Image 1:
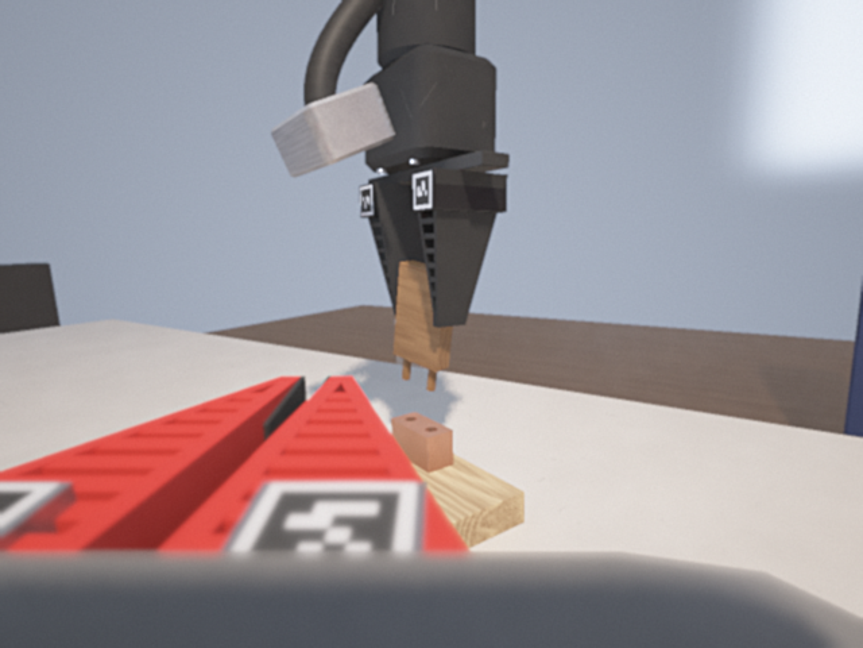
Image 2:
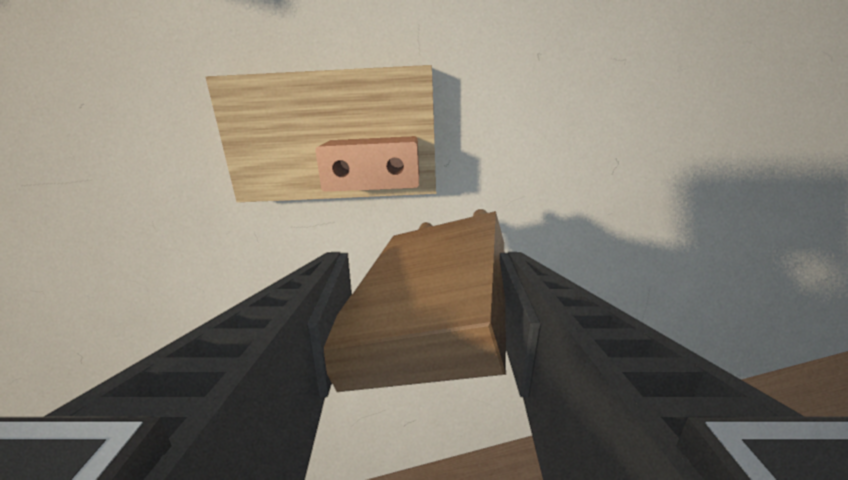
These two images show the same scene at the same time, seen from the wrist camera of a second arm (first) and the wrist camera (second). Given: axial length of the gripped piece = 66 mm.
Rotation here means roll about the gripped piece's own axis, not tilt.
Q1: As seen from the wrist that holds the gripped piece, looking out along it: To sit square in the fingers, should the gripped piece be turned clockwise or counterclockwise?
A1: clockwise
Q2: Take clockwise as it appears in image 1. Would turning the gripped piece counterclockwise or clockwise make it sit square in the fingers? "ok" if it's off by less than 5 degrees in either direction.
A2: clockwise
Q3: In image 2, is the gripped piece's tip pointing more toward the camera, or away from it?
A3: away
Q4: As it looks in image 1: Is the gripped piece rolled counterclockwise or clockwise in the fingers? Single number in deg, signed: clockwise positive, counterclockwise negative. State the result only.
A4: -18
